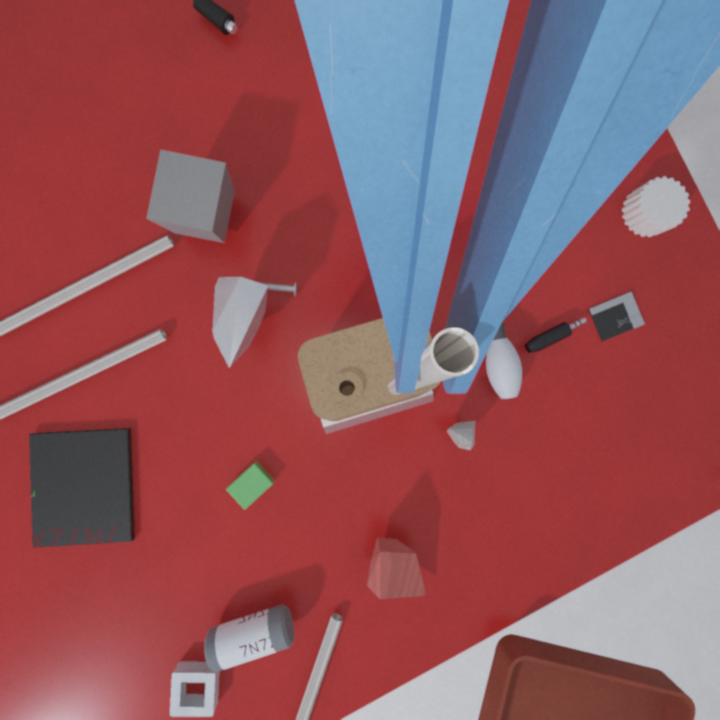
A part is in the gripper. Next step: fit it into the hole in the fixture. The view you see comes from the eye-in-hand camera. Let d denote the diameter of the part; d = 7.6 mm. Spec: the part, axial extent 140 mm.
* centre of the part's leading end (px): (396, 386)
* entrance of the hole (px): (346, 387)
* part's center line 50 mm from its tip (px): (404, 381)
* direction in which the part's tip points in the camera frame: [0.02, 0.10, 0.99]

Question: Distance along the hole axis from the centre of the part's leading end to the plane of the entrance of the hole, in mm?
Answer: Hard to tell when looking along the axis: probably 3 to 26 mm. A look from the side would help.
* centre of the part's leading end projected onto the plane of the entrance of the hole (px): (392, 390)

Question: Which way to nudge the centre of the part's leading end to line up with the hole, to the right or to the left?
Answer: left

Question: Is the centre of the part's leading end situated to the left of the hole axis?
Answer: no

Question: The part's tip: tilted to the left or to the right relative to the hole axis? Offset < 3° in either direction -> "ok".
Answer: ok

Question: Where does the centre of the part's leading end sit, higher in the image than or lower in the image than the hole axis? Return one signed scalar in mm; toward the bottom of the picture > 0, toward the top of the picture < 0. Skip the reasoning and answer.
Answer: 1.3

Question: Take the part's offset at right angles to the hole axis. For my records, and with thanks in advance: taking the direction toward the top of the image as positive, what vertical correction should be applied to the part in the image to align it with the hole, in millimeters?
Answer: +1.3 mm

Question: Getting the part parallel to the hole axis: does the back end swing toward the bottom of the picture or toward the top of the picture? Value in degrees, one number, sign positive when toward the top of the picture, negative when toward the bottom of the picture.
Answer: 3

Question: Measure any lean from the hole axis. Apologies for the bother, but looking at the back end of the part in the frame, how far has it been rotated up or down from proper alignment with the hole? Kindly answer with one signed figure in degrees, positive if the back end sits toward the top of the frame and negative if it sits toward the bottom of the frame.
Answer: -3°
